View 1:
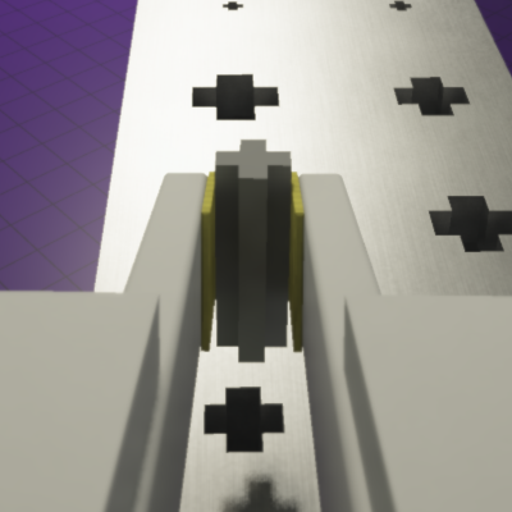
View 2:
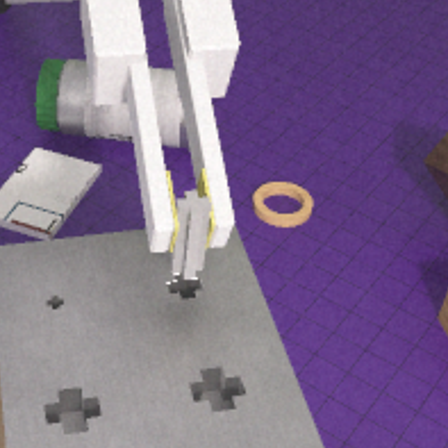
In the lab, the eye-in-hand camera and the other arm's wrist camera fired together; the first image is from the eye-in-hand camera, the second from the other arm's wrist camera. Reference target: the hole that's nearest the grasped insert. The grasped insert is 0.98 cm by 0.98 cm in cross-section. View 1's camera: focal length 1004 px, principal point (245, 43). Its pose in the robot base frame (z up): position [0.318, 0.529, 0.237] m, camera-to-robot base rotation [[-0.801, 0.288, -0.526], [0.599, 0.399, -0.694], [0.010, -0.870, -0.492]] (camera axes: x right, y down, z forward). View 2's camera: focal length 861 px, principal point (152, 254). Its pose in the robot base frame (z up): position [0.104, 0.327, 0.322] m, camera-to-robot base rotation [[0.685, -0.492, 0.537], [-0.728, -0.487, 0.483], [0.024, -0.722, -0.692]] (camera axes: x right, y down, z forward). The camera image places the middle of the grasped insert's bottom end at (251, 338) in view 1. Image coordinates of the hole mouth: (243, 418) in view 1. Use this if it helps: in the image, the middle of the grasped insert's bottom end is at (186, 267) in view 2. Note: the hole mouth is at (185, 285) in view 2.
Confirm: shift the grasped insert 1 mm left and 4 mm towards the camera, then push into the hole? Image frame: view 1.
Not yet. Tilt the grasped insert's upper end 5° towards the camera, pivoting on its tip. Twist it 2° counterclockwise, as seen from its upper end. Then make that move, and push it straight in.
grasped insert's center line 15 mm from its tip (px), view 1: (252, 250)
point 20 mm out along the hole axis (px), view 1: (245, 315)
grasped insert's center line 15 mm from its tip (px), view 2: (190, 235)
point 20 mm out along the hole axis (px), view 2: (188, 241)
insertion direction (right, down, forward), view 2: [-0.02, 0.72, 0.69]
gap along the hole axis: 12 mm
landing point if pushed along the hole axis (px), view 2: (184, 293)
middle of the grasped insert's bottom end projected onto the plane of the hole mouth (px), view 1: (250, 398)
